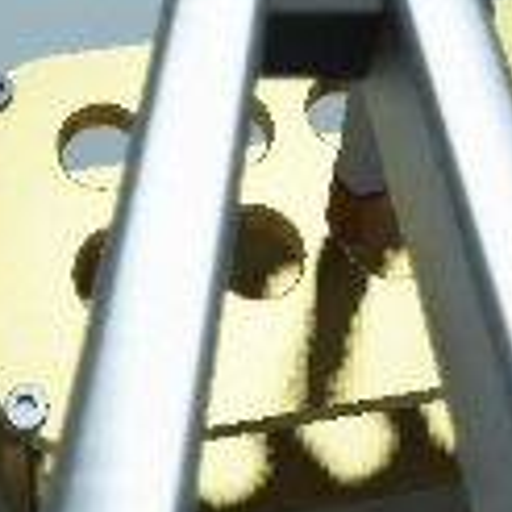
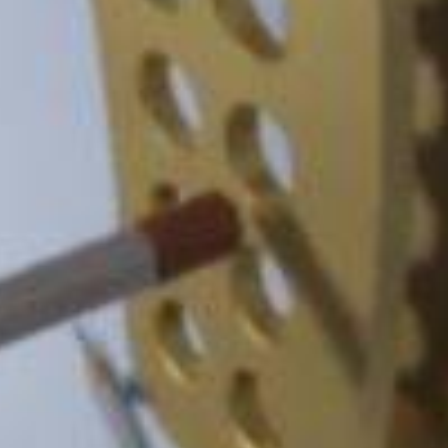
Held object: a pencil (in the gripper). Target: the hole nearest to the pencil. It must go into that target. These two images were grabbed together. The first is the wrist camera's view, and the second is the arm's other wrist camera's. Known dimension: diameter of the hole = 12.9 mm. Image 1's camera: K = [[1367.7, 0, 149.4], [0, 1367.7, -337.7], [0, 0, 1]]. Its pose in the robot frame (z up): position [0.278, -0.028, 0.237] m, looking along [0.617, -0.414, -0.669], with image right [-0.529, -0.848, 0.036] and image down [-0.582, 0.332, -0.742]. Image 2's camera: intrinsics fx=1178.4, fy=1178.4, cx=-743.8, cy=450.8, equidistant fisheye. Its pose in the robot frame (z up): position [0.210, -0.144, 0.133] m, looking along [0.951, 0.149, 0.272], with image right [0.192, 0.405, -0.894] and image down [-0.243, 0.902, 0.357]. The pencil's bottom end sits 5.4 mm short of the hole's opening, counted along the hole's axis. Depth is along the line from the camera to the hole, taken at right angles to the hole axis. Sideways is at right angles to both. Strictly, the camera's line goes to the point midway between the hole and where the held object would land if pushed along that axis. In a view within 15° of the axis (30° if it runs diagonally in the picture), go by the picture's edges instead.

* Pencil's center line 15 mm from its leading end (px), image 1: (364, 162)

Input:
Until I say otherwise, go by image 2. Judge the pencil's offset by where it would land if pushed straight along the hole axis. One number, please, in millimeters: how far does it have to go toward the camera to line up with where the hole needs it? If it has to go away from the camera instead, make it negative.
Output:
+3.5 mm
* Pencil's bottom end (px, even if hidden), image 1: (353, 220)

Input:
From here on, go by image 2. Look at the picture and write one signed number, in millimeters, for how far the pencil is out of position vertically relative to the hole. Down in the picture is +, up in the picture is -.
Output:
+4.7 mm

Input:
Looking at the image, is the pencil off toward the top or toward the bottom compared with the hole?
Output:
It's off toward the bottom of the image.
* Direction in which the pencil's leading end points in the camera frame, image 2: [0.88, -0.34, -0.33]
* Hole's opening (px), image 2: (259, 161)
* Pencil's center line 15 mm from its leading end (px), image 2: (133, 258)
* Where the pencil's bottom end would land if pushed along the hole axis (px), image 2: (260, 205)

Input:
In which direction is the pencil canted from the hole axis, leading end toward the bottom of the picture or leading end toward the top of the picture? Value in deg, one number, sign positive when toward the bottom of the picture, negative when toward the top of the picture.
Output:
+1
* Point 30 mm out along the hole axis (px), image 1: (422, 124)
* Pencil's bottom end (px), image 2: (229, 219)
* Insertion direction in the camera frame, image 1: [-0.04, 0.74, 0.67]

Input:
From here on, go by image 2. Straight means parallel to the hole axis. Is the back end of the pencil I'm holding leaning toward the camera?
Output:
No.
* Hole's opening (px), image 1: (387, 231)
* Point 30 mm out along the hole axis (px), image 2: (68, 243)
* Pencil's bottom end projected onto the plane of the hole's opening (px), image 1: (348, 238)
